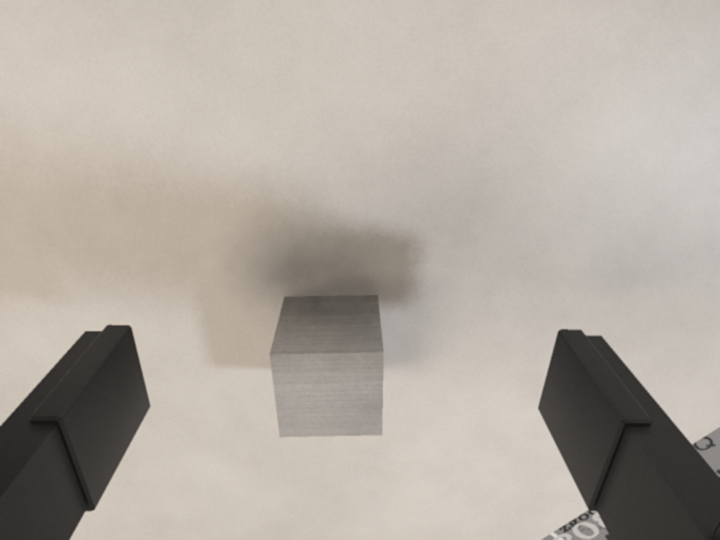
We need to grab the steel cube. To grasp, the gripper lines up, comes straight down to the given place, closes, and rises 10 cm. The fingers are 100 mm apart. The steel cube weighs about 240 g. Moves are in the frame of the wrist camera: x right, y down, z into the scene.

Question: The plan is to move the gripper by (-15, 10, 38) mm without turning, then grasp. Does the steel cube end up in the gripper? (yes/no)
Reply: yes
